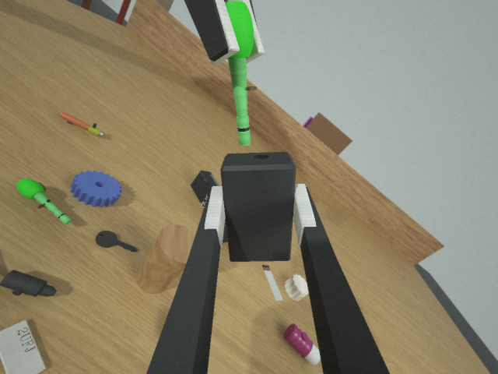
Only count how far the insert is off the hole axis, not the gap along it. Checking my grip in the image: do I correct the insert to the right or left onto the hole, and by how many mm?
Right, 8.2 mm
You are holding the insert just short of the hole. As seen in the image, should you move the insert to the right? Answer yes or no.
Yes
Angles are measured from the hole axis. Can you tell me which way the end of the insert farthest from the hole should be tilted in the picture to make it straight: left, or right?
Right
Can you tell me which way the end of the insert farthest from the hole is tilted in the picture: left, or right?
Left
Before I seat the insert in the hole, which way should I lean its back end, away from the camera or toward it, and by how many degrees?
Away from the camera, by 3 degrees.
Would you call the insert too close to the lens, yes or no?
No
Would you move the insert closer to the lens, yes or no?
Yes
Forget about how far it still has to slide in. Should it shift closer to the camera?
Yes
